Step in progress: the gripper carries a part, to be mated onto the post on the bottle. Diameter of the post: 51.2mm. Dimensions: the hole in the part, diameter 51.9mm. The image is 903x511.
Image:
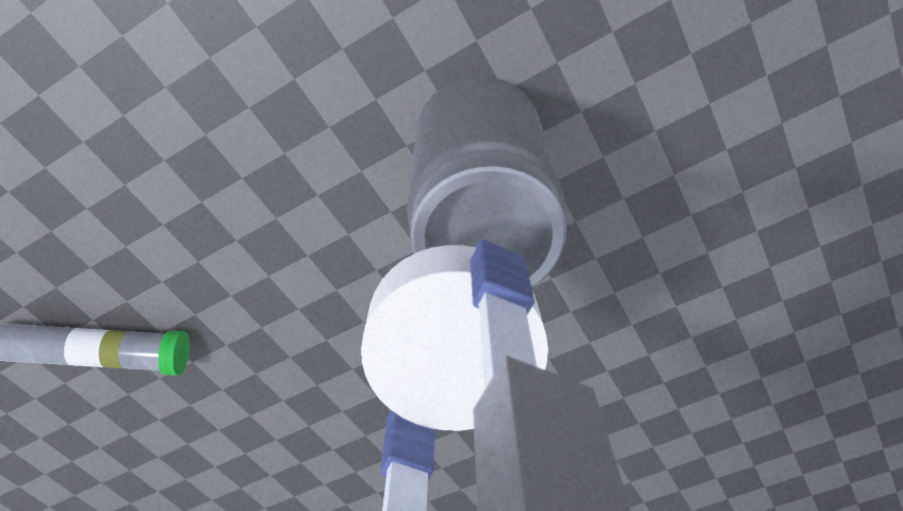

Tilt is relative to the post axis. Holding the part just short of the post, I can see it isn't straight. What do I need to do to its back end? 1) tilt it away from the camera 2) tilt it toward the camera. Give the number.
1
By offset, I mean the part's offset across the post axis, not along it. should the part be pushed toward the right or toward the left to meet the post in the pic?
toward the right
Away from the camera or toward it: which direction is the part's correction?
Toward the camera.
